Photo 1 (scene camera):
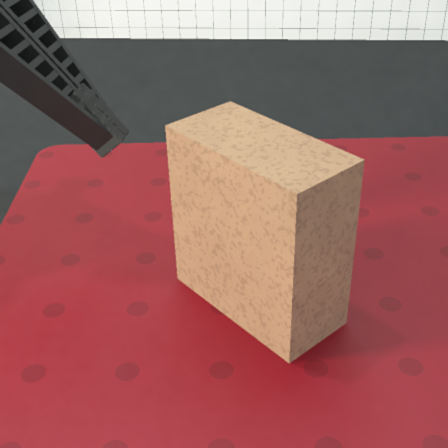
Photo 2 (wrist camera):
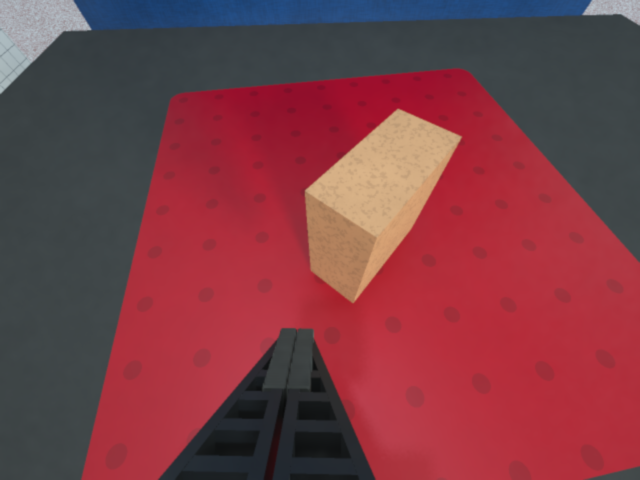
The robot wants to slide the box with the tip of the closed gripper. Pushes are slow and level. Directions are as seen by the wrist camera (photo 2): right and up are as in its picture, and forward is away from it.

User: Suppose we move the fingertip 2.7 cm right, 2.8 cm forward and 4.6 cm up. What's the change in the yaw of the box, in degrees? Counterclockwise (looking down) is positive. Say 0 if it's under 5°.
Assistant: 0
